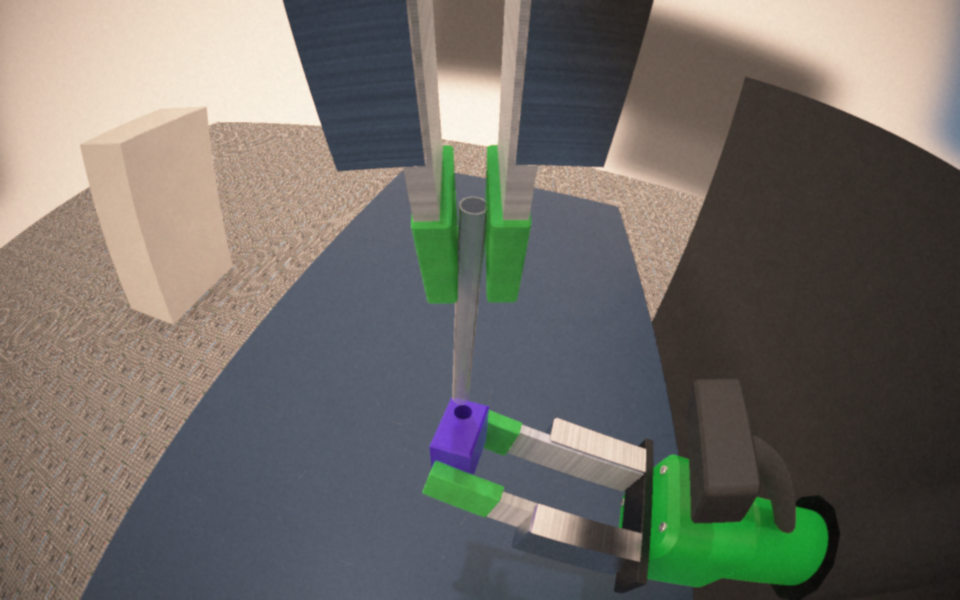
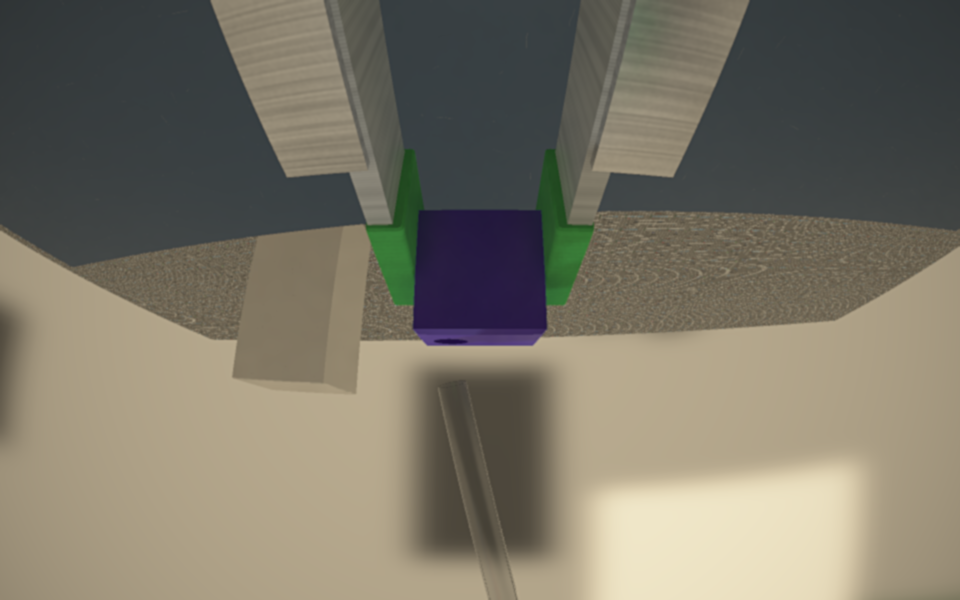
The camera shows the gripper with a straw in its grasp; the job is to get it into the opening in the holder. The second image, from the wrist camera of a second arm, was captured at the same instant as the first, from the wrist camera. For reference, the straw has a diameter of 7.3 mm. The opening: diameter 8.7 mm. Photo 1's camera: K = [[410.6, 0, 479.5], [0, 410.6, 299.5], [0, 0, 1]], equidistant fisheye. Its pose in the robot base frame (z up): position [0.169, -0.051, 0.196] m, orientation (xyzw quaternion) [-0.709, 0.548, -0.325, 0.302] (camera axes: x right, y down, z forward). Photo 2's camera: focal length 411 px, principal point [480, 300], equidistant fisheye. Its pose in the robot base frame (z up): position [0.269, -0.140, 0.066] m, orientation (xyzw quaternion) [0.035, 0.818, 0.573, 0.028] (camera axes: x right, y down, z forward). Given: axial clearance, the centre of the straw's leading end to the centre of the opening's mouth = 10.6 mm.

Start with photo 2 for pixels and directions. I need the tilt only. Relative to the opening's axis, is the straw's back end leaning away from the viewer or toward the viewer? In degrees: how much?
Toward, 6°

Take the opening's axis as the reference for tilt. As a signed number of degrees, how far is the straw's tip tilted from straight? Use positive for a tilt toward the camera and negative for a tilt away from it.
-6°

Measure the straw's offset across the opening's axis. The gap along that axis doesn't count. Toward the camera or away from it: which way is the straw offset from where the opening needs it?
Away

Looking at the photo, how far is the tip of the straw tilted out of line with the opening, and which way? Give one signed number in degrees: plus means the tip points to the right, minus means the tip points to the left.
-13°

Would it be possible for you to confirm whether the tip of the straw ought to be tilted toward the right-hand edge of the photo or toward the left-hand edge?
It ought to be tilted toward the right-hand edge.

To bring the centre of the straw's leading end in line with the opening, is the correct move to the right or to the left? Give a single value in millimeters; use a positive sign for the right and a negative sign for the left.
-0.4

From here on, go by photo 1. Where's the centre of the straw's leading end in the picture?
[460, 397]

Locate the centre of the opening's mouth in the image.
[463, 412]

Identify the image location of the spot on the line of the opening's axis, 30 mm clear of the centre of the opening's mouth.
[464, 368]

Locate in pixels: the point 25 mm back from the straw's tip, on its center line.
[462, 370]

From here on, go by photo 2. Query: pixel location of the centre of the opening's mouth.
[450, 341]

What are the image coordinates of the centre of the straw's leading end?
[452, 384]

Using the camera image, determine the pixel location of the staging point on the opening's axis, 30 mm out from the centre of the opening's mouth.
[449, 461]

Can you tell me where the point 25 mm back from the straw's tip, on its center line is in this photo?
[474, 482]

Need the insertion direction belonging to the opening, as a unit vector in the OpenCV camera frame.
[0.00, -0.97, 0.26]

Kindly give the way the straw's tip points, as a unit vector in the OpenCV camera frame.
[-0.22, -0.91, 0.34]

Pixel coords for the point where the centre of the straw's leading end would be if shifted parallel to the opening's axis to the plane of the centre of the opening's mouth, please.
[452, 342]

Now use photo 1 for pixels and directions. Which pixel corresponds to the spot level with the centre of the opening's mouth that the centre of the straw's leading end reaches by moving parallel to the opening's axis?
[460, 411]
